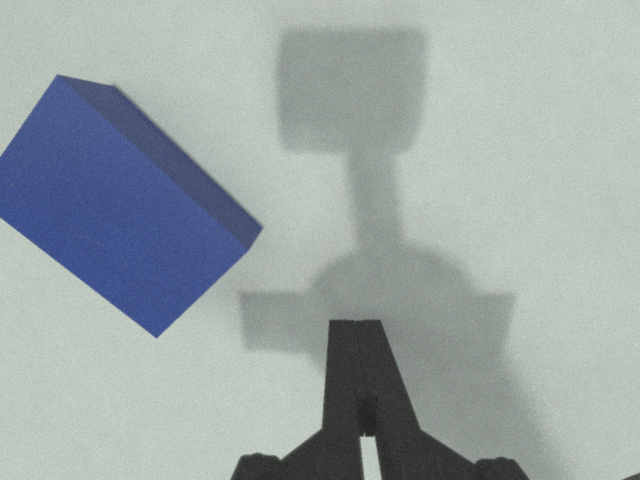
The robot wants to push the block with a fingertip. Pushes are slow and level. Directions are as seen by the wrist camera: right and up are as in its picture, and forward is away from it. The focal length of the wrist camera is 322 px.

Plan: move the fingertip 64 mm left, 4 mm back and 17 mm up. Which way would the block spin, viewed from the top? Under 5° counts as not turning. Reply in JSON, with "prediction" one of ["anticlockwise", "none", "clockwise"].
{"prediction": "clockwise"}

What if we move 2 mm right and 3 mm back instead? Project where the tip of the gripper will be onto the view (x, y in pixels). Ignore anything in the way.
[361, 338]

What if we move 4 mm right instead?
[365, 336]

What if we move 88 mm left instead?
[101, 336]
